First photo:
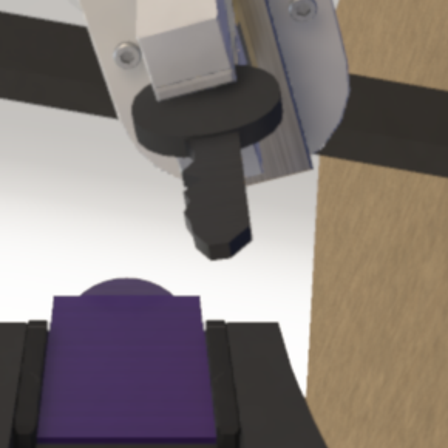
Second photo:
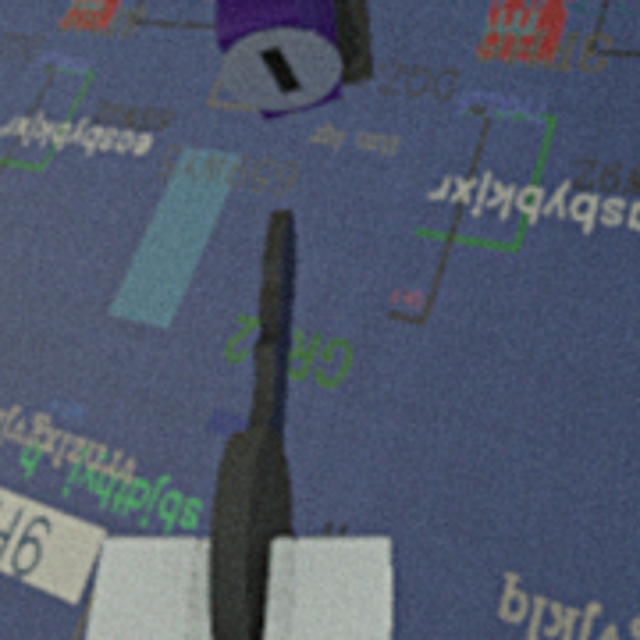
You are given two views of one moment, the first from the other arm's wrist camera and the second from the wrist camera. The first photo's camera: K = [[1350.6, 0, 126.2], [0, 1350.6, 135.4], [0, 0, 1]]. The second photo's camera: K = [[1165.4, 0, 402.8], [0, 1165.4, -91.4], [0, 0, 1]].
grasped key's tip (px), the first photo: (219, 252)
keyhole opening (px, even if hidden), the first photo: (126, 336)
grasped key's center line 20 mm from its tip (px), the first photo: (211, 161)
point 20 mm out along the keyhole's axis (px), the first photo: (126, 250)
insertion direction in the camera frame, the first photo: [0.00, 0.36, -0.93]
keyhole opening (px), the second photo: (280, 70)
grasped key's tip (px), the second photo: (283, 214)
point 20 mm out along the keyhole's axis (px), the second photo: (289, 224)
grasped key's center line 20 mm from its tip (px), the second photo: (268, 395)
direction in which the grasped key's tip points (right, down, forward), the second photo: [0.00, -0.69, 0.73]
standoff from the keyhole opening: 11 mm
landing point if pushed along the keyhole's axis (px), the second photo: (279, 133)
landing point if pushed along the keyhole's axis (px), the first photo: (227, 301)
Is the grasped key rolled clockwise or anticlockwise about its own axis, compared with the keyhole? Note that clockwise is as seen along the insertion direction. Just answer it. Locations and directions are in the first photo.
clockwise
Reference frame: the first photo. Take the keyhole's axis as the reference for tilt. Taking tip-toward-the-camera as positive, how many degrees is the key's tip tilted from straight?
-7 degrees
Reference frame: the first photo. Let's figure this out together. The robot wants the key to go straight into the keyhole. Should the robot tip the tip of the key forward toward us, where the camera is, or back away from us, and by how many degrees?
Forward toward us, 7 degrees.
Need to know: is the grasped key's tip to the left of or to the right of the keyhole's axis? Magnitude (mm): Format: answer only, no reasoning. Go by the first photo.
10 mm right
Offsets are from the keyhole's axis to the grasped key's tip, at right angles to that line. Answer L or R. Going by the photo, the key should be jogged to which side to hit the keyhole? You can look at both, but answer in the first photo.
L
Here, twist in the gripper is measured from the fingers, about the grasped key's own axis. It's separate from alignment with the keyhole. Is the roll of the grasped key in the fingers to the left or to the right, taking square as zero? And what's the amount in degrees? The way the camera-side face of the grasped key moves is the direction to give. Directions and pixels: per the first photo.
7 degrees right
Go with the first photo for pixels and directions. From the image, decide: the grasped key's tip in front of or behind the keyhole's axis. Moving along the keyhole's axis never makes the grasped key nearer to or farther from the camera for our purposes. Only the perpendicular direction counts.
in front
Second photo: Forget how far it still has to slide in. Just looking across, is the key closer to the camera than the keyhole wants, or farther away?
farther away
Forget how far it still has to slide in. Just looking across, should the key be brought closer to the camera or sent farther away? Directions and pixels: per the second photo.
closer
